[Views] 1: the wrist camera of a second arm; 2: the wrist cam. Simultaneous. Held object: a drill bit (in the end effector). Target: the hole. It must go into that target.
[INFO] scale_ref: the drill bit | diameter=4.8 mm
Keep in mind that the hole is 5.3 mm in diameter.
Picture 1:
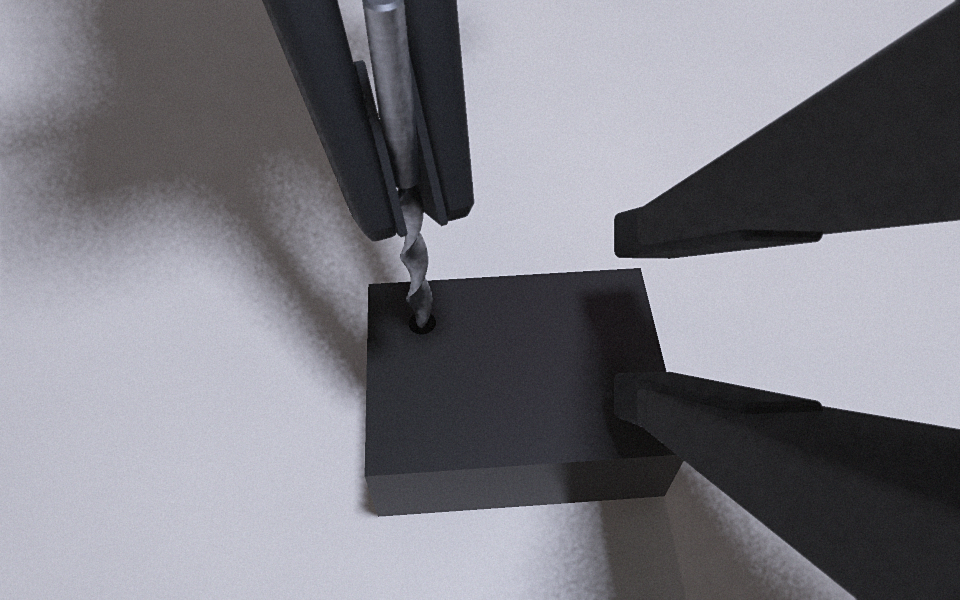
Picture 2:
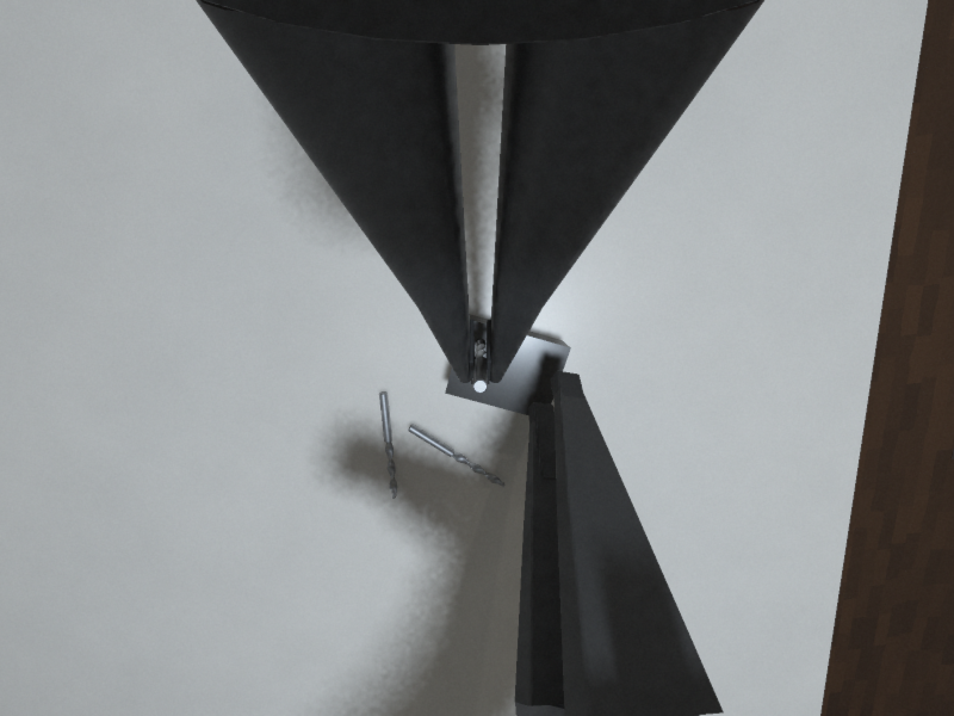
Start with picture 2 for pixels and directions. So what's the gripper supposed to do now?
It's lined up and straight, so slide it straight in.
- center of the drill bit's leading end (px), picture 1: (421, 317)
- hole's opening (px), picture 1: (422, 322)
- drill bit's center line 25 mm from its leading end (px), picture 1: (410, 229)
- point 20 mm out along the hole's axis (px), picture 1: (414, 256)
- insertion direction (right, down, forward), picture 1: [0.00, 0.58, 0.81]
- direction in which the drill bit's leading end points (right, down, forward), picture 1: [0.00, 0.58, 0.81]
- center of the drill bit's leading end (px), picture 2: (480, 343)
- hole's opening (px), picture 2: (480, 343)
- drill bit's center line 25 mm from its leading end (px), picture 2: (480, 355)
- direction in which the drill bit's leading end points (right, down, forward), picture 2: [0.00, -0.24, 0.97]
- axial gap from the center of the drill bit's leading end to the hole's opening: 1.6 mm
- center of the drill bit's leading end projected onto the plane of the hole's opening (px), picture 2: (480, 343)
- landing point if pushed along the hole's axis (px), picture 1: (421, 322)
